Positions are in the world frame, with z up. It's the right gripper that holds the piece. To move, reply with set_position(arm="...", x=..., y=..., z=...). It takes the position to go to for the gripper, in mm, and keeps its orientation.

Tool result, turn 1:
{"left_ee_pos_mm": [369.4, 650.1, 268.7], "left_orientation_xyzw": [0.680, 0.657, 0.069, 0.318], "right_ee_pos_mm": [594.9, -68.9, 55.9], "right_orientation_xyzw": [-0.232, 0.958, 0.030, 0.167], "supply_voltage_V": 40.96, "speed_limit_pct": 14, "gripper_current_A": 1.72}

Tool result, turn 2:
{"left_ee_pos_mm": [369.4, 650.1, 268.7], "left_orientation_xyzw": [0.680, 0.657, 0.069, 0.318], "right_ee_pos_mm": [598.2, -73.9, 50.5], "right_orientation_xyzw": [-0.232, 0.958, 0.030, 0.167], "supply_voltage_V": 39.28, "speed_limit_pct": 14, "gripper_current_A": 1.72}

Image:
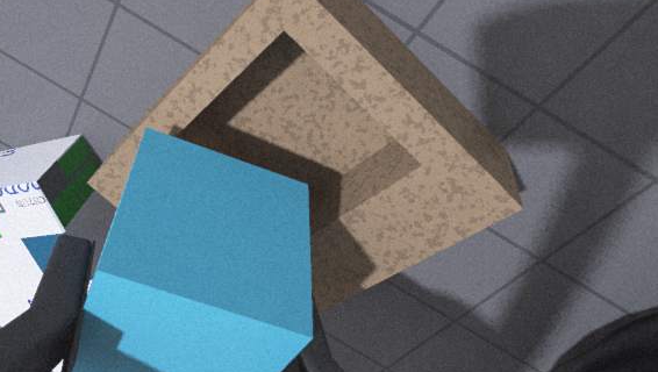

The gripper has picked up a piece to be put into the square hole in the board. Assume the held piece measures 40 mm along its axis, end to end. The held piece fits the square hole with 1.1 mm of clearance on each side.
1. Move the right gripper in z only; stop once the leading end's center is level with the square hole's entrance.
set_position(arm="right", x=598.2, y=-73.9, z=45.6)

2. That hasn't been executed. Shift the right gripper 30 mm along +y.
set_position(arm="right", x=598.2, y=-43.9, z=50.5)
